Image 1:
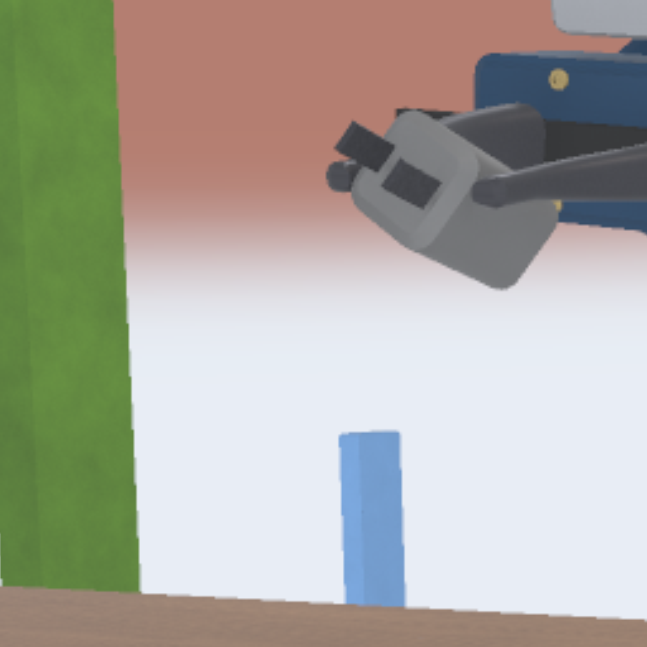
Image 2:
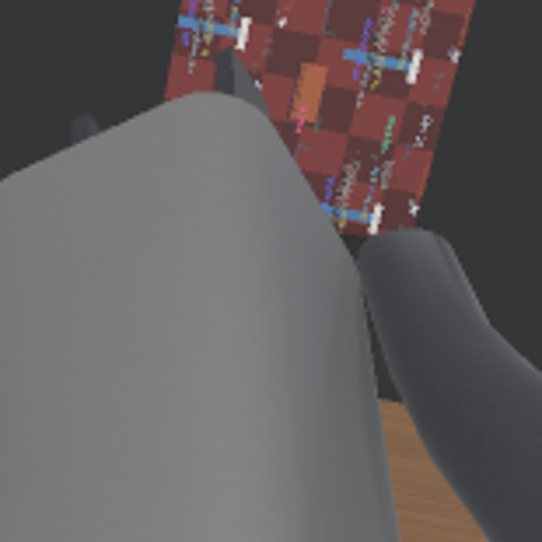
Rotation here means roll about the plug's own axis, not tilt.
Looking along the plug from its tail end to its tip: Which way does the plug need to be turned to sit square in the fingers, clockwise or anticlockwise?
Clockwise
